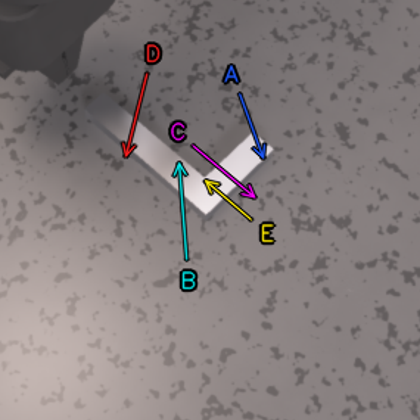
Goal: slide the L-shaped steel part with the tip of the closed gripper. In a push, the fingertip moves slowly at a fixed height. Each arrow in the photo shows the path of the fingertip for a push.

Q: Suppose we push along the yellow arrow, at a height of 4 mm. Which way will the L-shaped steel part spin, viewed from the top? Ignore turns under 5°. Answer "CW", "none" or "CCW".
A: none
